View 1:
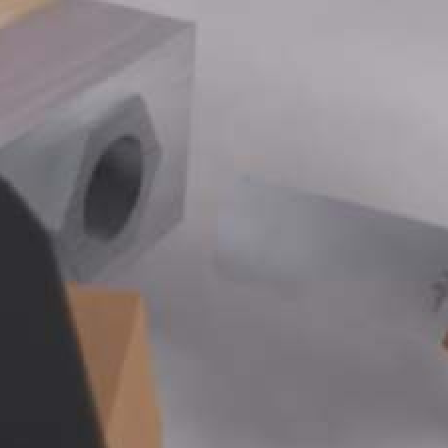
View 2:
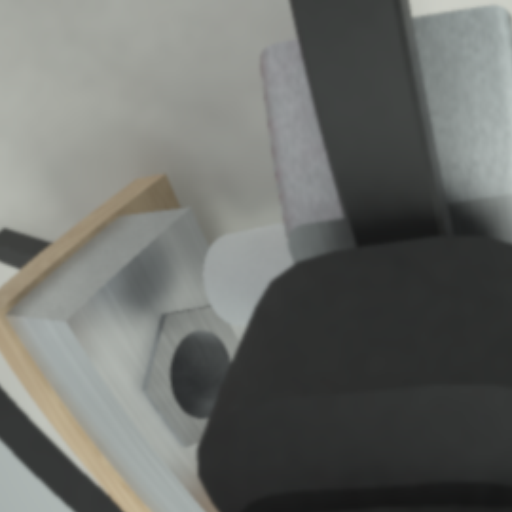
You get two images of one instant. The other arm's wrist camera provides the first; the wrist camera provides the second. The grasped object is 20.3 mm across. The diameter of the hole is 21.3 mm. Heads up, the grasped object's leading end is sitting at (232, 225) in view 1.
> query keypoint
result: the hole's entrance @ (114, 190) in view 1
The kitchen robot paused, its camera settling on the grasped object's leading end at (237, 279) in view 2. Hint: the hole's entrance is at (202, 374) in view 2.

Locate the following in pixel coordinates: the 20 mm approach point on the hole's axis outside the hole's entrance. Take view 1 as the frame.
(214, 224)
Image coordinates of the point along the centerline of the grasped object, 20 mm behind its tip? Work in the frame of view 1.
(338, 256)
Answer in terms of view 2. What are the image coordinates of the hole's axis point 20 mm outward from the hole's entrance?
(264, 381)
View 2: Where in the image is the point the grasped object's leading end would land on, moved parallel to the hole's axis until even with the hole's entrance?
(192, 280)
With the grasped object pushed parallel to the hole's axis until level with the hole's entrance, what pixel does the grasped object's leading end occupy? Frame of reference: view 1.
(162, 202)
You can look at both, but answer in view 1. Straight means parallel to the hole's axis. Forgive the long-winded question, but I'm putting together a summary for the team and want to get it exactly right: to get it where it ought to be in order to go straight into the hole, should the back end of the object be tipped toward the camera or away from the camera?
Toward
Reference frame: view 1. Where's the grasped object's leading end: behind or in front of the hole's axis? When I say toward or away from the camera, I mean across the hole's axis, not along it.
Behind
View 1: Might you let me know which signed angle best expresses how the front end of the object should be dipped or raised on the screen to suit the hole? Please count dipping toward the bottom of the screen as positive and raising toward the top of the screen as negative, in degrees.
-2.7°
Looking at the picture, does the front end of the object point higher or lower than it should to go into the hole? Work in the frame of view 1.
lower
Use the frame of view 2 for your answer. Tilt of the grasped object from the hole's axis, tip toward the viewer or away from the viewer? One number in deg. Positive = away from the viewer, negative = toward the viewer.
3.3
